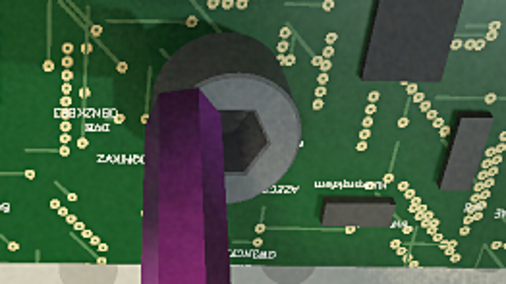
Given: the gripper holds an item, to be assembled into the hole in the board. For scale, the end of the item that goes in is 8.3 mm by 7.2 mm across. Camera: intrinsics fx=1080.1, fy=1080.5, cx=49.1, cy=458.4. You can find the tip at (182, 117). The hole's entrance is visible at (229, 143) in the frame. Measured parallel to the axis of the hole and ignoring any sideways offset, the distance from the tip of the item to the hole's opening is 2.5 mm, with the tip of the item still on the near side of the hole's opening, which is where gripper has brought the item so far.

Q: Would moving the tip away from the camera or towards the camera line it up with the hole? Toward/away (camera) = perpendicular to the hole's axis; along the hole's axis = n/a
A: away
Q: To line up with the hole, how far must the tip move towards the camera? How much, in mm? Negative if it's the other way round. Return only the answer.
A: -6.0
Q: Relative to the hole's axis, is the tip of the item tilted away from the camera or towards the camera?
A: towards
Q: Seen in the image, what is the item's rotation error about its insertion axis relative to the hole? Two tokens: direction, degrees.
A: anticlockwise 12
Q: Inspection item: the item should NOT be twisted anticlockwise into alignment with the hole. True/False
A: True
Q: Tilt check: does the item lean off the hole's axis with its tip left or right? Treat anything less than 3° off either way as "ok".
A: right
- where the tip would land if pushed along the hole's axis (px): (180, 106)
